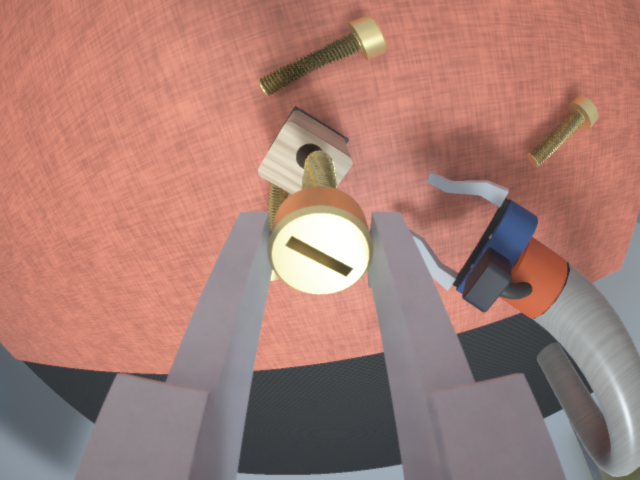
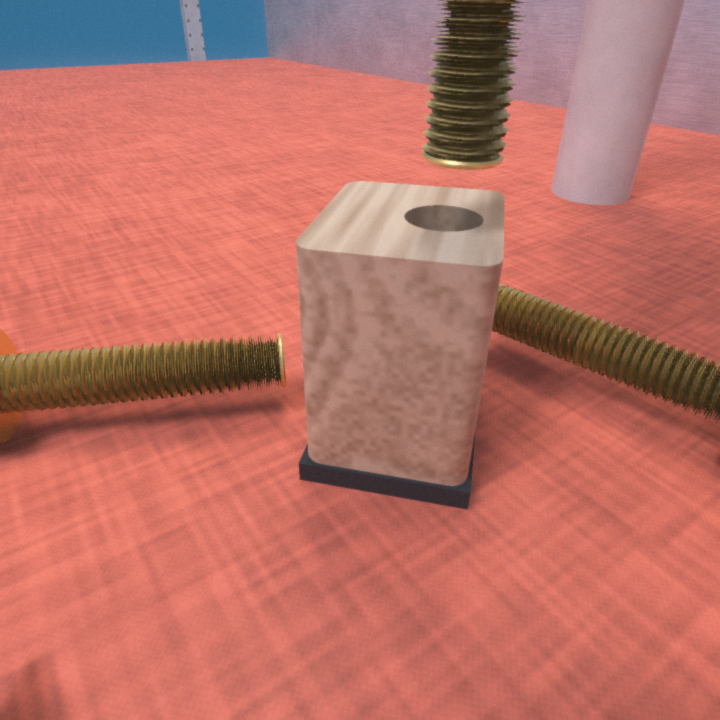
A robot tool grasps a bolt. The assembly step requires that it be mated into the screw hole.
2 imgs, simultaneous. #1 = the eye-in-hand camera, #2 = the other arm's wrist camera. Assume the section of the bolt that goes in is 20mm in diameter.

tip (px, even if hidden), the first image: (319, 164)
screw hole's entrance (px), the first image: (310, 157)
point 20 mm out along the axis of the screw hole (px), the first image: (309, 165)
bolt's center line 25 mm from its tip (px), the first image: (319, 175)
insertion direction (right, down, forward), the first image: [0.00, -0.50, 0.86]
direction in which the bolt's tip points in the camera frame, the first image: [-0.01, -0.49, 0.87]
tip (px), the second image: (461, 160)
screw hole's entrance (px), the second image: (443, 217)
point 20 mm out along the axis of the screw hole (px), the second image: (451, 138)
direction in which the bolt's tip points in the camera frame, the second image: [-0.02, 0.83, 0.55]
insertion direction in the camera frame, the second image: [-0.01, 0.83, 0.55]
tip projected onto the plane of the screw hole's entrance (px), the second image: (454, 226)
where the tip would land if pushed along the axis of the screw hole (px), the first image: (319, 157)

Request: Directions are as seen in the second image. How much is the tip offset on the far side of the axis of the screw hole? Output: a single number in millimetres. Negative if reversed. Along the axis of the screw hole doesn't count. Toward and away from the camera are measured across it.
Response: -6

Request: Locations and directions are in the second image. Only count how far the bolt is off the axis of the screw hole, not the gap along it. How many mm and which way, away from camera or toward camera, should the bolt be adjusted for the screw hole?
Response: 6 mm away from the camera.

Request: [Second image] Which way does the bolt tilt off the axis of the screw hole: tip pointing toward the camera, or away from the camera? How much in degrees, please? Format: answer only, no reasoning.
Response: 0°
